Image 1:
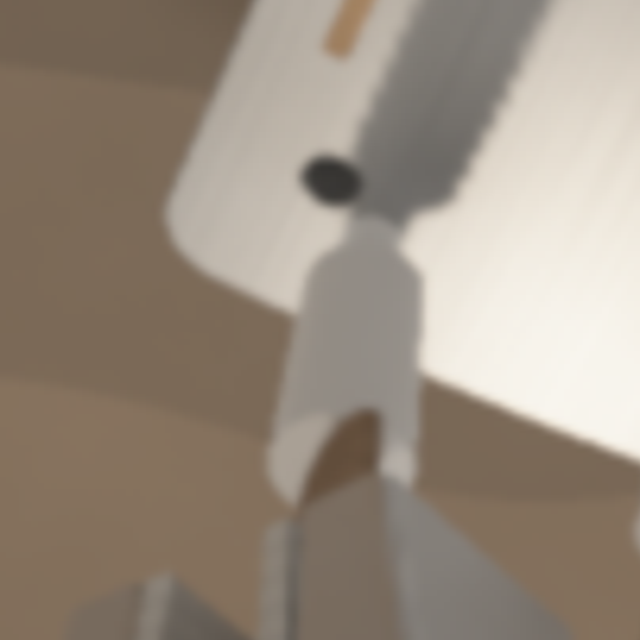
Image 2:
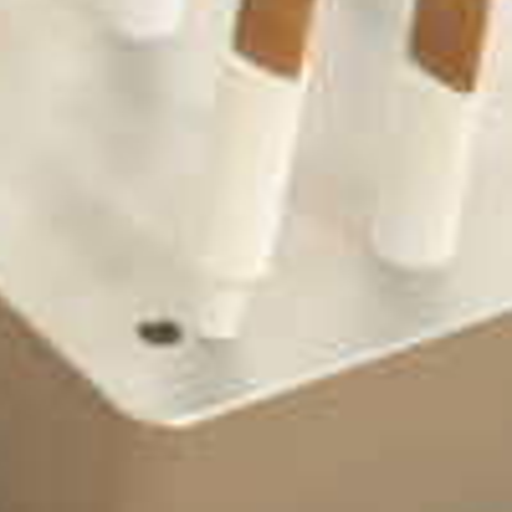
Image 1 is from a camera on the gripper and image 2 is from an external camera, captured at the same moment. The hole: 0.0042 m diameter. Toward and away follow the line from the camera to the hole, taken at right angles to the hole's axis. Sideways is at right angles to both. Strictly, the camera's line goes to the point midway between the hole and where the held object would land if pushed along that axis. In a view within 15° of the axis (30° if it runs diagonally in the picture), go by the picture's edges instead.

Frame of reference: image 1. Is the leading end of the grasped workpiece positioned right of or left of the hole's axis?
right

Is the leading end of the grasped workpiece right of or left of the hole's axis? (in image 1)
right

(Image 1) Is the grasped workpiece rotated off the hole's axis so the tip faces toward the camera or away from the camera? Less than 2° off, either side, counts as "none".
away

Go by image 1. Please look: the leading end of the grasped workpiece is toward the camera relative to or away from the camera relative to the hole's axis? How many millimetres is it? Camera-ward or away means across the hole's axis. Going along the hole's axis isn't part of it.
away, 2 mm

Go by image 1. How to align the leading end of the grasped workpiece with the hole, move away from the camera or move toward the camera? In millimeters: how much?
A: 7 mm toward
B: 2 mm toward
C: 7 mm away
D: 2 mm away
B

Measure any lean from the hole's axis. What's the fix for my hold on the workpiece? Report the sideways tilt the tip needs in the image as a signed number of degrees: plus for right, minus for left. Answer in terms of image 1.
9°

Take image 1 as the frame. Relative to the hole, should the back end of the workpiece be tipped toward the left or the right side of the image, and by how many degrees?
Toward the left side, 9 degrees
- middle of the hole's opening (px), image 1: [331, 182]
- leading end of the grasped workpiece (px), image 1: [370, 240]
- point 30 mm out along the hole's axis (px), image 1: [168, 439]
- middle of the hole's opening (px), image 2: [159, 331]
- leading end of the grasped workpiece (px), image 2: [213, 329]
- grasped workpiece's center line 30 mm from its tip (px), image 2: [271, 27]
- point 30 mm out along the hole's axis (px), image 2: [193, 58]
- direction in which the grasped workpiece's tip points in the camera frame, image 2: [-0.08, 0.88, 0.47]
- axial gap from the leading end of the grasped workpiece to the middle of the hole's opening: 1 mm
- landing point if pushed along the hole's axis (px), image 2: [212, 334]
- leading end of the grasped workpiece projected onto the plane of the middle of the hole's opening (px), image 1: [373, 236]

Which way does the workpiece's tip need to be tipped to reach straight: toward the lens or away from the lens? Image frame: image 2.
Away from the lens, by 12°.

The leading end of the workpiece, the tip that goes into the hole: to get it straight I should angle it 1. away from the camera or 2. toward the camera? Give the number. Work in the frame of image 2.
1
